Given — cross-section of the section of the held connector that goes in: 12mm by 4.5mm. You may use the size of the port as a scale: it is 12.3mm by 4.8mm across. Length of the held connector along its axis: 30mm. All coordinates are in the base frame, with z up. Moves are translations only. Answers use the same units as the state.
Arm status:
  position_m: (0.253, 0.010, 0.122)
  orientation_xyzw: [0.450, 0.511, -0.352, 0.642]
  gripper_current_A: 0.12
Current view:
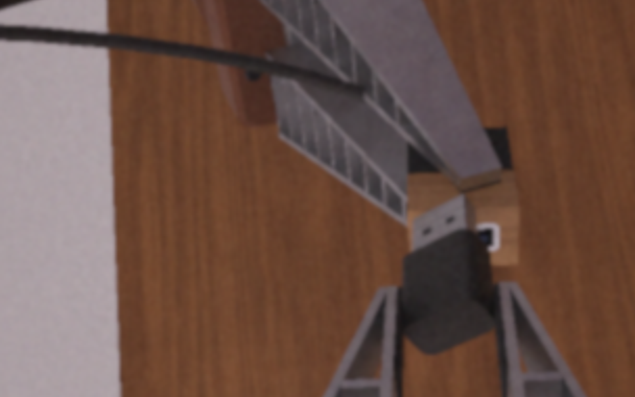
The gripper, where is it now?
(0.253, 0.010, 0.122)
